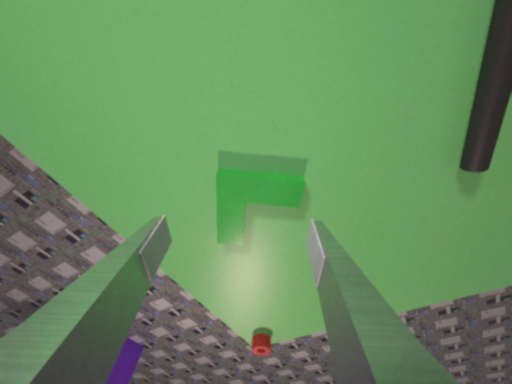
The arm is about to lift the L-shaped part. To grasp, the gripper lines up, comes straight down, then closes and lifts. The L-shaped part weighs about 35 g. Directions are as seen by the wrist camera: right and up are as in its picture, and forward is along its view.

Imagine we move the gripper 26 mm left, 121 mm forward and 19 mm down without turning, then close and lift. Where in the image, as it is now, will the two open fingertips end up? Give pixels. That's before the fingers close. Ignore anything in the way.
(192, 226) and (254, 228)

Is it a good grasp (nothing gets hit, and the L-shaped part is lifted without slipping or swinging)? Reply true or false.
true
